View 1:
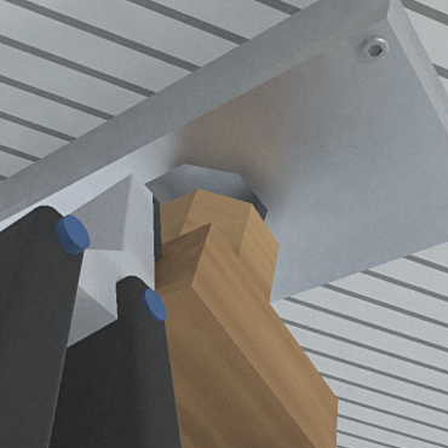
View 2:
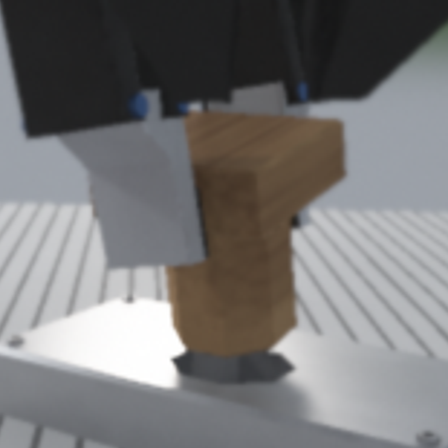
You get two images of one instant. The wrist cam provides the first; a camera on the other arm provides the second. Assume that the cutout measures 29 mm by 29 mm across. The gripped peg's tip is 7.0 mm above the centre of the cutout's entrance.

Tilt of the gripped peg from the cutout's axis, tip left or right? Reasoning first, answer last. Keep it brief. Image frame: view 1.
Tip at [211, 244]
30 mm back along its center line: [182, 336]
If it were straight, that would be at [199, 355]
The difference has a component of 18.3 px left
At about 5.21 px/mm, that's 18.3 / 5.21 = 3.5 mm
Its back end leans asin(3.5 / 30) = 7° that way, so its tip points right
So: right
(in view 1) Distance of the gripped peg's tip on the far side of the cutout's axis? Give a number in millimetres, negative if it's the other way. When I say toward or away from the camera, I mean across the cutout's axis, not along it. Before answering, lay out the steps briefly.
View 1: tip at [211, 244], cutout at [200, 216]
View 2: tip at [233, 330], cutout at [231, 363]
Let g be the gap along the axis, d the offset away from view 1's camera, and s the offset to the right in view 1
s ≈ 3.4 mm
In view 1 it looks 5.9 mm out along the axis: 0.69 g + 0.72 d - 0.01 s = 5.9
In view 2 it looks 0.2 mm across the axis (right is positive): 0.93 d - 0.36 s = 0.2
Solving: g = 7.0 mm, d = 1.5 mm
So: 1.5
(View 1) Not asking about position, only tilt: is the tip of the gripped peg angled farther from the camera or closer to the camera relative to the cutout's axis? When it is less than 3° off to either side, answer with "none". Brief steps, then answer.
If it were straight, the gripped peg would be seen about 46° from end-on
It's seen about 37° from end-on
Its back end leans 46 - 37 = 9° closer to the camera, so its tip points farther from the camera
So: farther
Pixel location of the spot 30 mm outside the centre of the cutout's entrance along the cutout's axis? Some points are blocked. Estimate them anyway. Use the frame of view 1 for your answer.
[186, 319]
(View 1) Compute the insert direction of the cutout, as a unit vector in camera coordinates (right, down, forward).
[0.10, -0.71, 0.69]
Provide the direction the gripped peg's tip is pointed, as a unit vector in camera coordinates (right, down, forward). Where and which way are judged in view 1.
[0.20, -0.58, 0.79]
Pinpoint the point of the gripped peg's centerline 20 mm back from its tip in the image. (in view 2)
[227, 253]
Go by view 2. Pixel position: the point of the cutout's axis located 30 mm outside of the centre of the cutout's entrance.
[235, 239]
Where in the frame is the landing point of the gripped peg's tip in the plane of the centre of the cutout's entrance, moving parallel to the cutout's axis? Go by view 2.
[232, 358]
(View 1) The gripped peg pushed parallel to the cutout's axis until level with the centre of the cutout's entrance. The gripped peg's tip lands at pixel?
[214, 223]
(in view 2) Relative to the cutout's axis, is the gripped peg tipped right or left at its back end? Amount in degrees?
6° left
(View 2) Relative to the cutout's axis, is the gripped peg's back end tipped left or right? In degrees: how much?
6° left
